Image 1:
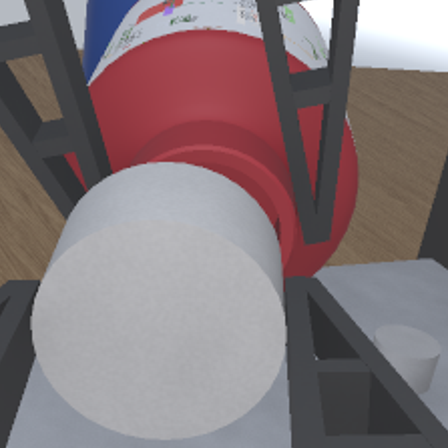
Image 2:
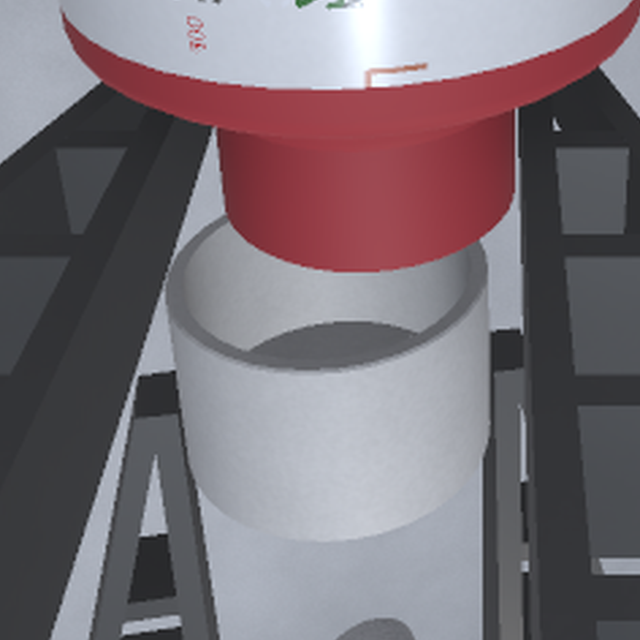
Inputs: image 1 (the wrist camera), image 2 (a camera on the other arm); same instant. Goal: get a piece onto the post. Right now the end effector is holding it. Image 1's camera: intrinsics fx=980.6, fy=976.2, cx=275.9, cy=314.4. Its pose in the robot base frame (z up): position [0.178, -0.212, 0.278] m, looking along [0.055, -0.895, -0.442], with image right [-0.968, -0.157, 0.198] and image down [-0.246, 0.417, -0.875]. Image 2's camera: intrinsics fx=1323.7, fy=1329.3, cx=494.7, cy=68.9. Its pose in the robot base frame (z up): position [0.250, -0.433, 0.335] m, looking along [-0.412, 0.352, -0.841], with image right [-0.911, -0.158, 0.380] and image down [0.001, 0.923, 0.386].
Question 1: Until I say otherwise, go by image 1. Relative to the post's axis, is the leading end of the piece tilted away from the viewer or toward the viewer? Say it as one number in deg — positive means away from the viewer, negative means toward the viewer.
0.0
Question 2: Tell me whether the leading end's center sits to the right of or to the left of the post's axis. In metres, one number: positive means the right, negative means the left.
-0.005
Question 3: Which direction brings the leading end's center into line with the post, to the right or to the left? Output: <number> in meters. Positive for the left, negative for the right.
-0.005
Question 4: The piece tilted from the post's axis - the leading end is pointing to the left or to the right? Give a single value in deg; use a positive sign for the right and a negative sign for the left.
0.0
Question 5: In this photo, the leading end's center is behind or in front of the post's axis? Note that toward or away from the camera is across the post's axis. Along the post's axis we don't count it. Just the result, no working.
behind
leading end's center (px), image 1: (171, 266)
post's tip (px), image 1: (205, 233)
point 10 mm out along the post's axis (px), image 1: (202, 258)
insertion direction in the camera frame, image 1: [-0.02, -0.48, 0.88]
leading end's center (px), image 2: (328, 267)
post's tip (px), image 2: (371, 191)
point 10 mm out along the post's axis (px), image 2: (375, 267)
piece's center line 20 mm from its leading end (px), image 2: (338, 406)
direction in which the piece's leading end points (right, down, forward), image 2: [-0.01, -0.90, -0.45]
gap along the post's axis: 0.010 m
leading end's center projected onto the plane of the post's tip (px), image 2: (322, 190)
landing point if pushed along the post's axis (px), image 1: (175, 241)
